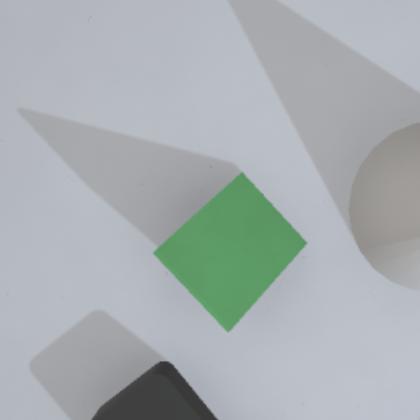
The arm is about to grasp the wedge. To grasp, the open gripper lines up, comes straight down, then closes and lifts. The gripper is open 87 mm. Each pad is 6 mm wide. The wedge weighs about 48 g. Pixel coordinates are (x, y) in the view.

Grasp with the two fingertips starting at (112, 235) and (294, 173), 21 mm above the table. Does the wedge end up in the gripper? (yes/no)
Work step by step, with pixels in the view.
Way in: clear.
The fingers overlap it by 3 mm from their tips.
They meet a corner or a slope.
That's too steep for friction to hold.
Answer: no
